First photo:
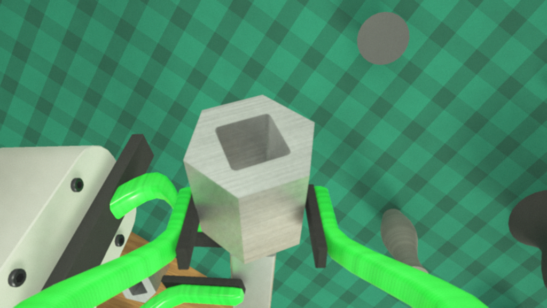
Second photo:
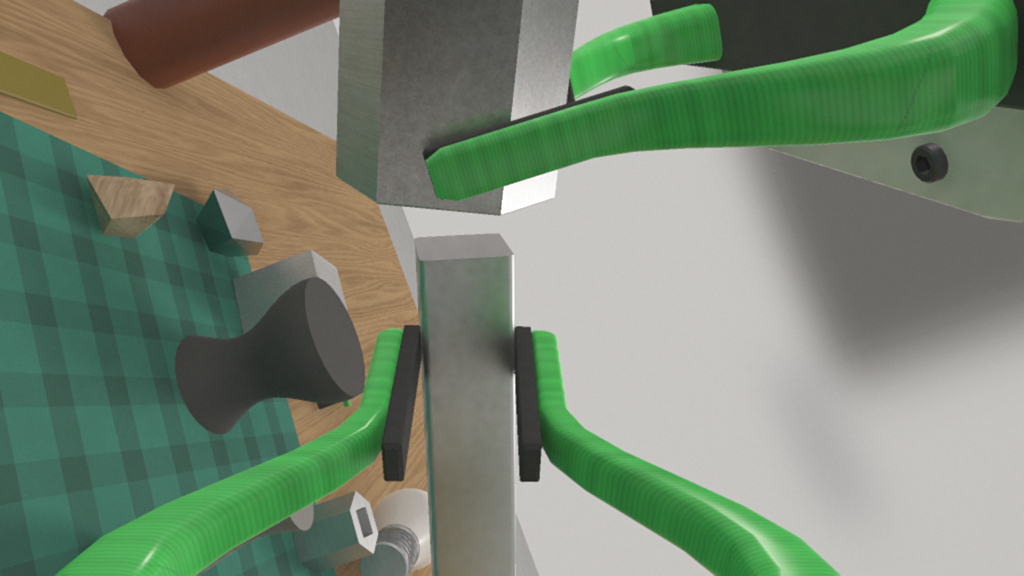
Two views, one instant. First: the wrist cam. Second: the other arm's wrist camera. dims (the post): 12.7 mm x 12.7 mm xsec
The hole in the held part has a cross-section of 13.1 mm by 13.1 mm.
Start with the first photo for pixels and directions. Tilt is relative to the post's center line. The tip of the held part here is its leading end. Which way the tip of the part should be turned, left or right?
It should be turned to the left.
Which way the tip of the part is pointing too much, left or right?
It points too much to the right.
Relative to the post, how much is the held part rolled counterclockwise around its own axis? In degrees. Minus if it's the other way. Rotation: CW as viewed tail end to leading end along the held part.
21
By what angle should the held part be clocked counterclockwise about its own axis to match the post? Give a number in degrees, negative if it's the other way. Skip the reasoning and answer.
-21
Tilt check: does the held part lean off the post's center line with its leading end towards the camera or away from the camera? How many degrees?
6° away
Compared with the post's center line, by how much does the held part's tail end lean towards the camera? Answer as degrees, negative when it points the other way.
6
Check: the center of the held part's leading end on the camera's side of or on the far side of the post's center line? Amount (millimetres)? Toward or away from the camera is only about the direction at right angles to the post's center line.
2.0 mm to the far side
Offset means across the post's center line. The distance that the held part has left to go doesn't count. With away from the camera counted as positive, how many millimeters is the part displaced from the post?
2.0 mm
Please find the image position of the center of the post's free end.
[253, 236]
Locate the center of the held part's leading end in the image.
[254, 213]
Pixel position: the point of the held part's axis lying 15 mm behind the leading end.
[253, 180]
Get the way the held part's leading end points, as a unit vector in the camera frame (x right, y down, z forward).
[-0.01, 0.65, 0.76]
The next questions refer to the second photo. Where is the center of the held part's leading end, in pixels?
[445, 188]
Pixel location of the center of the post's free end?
[462, 246]
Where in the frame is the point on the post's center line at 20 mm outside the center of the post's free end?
[457, 98]
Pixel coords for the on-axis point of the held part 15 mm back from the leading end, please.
[454, 74]
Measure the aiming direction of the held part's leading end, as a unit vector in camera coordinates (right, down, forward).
[-0.10, 0.94, 0.33]
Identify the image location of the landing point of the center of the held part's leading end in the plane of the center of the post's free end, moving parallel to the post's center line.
[447, 246]
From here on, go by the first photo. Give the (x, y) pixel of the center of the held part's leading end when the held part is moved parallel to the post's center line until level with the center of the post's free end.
[254, 230]
